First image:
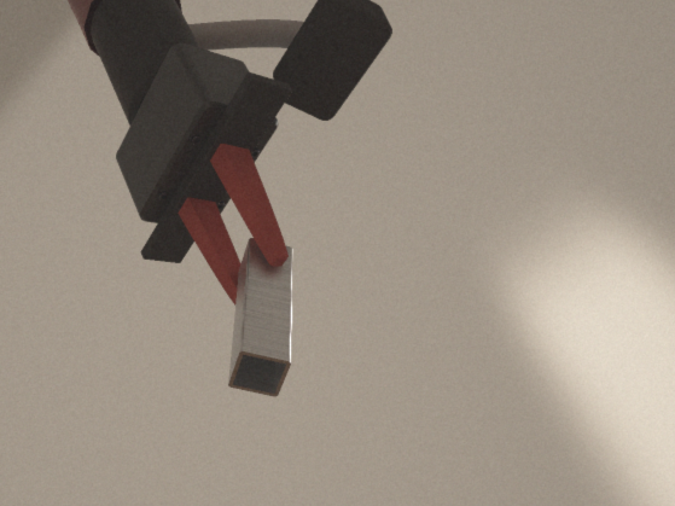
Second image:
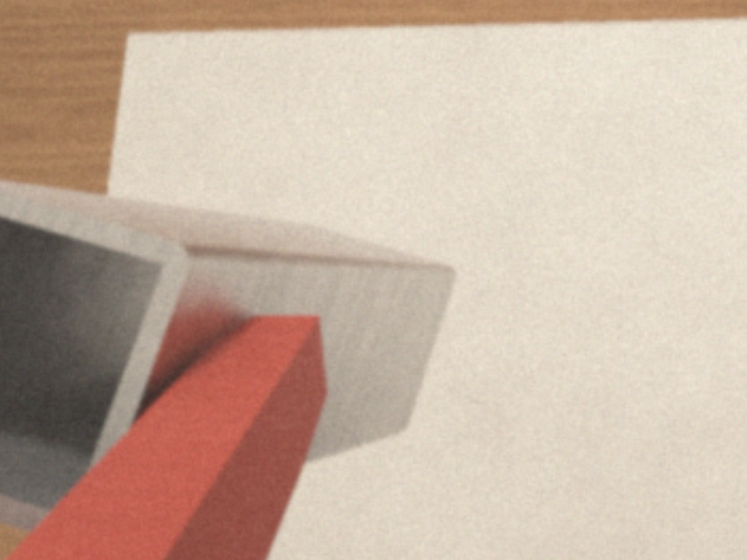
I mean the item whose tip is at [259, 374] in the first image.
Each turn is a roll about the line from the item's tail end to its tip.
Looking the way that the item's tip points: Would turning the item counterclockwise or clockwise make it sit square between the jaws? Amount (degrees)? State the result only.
Counterclockwise, 16 deg
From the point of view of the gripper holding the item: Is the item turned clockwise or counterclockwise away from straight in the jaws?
Clockwise
